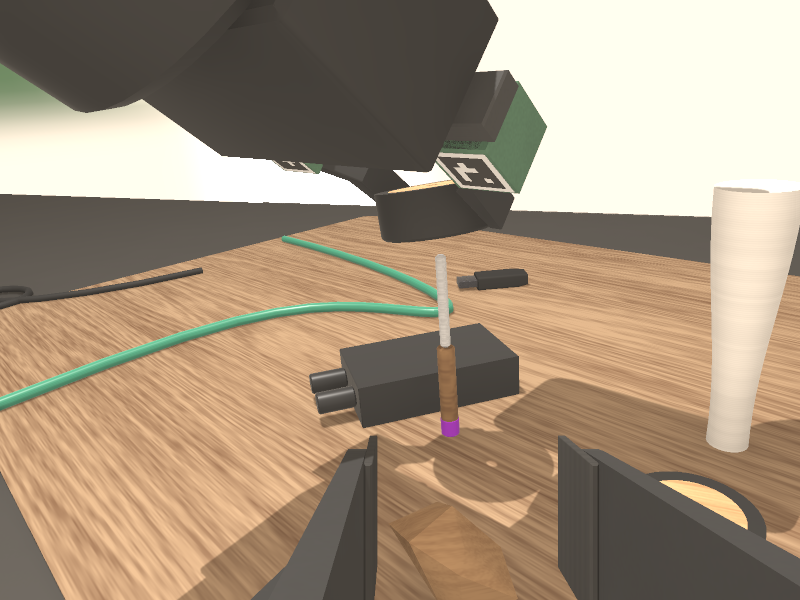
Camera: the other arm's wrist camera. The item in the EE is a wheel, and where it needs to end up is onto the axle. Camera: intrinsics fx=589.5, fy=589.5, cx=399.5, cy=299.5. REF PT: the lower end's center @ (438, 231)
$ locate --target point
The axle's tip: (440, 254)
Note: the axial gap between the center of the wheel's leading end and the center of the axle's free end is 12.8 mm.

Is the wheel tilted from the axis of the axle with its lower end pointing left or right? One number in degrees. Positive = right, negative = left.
5
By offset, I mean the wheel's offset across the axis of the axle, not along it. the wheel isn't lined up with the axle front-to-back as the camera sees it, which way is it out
forward, toward the camera
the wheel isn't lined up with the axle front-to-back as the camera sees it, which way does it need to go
back, away from the camera
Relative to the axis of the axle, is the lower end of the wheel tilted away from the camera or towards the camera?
Towards
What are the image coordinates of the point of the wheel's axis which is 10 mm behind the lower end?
(433, 198)
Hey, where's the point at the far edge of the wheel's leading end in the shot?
(438, 224)
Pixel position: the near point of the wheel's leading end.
(438, 239)
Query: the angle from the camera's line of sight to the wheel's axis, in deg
83°
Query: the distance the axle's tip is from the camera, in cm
20.4 cm
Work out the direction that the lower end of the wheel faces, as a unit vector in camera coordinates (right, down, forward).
[0.16, 0.96, 0.22]
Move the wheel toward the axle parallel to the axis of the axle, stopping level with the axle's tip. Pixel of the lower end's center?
(441, 271)
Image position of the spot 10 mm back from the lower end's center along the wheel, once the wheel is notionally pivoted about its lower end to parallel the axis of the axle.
(436, 198)
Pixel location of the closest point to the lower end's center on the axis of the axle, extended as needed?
(438, 218)
